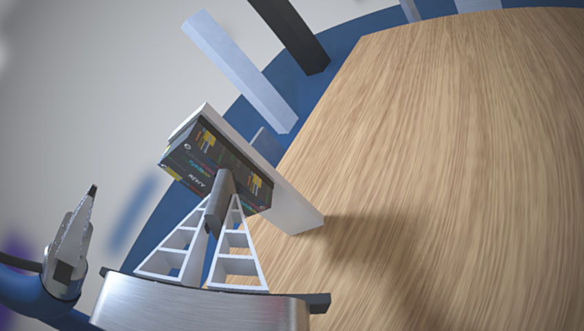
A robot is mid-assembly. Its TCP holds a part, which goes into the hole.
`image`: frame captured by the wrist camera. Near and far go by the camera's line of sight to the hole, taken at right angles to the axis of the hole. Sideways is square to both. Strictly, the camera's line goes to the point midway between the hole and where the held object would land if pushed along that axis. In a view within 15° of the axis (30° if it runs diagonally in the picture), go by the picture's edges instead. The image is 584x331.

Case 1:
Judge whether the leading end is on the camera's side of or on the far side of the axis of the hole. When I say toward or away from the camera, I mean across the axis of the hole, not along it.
camera's side
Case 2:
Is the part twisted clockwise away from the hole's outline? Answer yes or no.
Yes
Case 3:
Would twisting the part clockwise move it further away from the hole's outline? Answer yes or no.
Yes
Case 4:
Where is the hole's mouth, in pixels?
(228, 184)
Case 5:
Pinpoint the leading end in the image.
(230, 176)
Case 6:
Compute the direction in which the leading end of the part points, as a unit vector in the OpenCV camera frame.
[0.03, -0.69, 0.72]
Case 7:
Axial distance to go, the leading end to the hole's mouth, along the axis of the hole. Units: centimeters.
0.24 cm
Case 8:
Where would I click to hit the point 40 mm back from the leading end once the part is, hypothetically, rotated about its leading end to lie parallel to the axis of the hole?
(219, 219)
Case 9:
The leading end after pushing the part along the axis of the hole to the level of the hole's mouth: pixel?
(231, 174)
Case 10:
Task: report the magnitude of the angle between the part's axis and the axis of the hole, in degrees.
0.0 degrees
